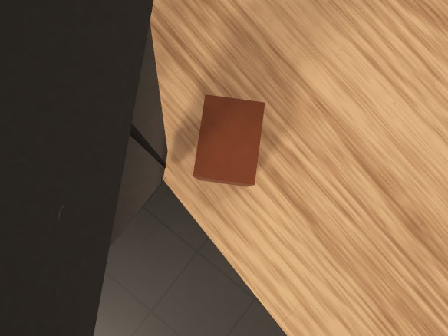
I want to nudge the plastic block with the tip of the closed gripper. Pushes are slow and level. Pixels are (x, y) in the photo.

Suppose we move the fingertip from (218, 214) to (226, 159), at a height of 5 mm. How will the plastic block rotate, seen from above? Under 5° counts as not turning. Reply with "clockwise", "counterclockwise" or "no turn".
no turn
